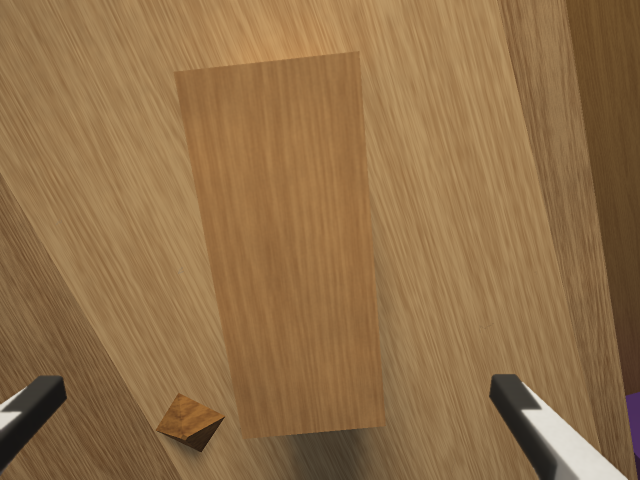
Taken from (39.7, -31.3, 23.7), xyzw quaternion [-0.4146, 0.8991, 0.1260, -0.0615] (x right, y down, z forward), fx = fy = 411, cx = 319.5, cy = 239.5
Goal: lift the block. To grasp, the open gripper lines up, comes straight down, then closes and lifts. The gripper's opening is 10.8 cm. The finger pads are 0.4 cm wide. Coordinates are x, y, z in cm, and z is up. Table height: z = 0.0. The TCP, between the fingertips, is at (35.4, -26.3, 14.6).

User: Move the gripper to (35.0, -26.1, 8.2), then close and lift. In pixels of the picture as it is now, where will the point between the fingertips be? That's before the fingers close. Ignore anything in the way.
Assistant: (294, 297)

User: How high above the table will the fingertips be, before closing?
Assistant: 8.2 cm

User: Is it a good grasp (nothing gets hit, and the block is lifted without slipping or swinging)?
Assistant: Yes.

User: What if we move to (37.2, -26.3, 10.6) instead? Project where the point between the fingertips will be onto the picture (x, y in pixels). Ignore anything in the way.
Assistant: (253, 278)

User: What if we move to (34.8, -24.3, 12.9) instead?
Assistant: (247, 399)

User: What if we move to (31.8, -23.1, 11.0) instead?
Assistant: (286, 435)

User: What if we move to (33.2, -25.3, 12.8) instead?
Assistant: (304, 413)

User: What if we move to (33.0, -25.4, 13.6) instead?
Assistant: (312, 433)

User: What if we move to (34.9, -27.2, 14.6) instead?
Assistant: (315, 379)

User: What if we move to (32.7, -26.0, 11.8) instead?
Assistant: (333, 391)

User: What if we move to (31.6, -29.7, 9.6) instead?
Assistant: (424, 318)
